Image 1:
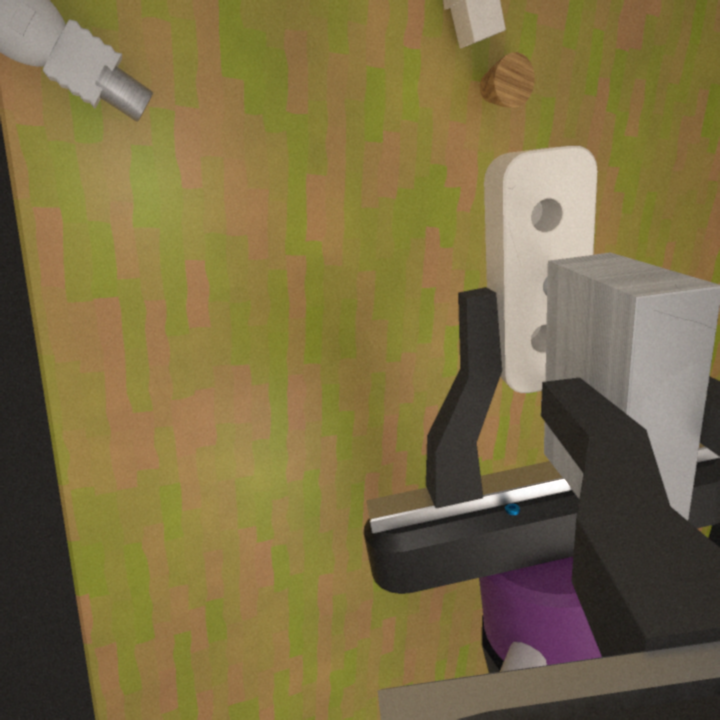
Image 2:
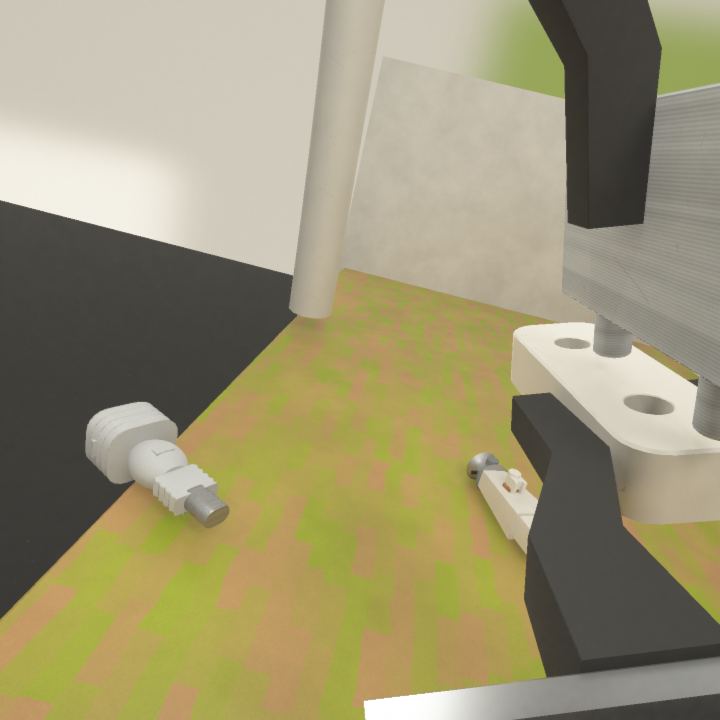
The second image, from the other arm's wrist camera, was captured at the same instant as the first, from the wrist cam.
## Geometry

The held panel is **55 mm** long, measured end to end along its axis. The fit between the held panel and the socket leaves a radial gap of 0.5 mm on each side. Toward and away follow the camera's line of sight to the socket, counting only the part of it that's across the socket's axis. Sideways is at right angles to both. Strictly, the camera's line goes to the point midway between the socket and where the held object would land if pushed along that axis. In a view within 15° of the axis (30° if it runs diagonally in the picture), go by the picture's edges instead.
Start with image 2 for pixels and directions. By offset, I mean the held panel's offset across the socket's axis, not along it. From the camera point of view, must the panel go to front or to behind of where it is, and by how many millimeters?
To behind, 16.6 mm
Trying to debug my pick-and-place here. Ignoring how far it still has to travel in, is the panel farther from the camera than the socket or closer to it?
Closer
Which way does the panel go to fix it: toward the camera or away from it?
Away from the camera, 16.6 mm.
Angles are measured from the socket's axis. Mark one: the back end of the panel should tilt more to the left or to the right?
right
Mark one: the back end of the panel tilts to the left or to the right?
left
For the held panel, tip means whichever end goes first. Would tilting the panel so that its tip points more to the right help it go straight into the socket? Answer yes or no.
no
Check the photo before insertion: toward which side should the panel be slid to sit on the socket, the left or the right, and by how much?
The left, 10.8 mm
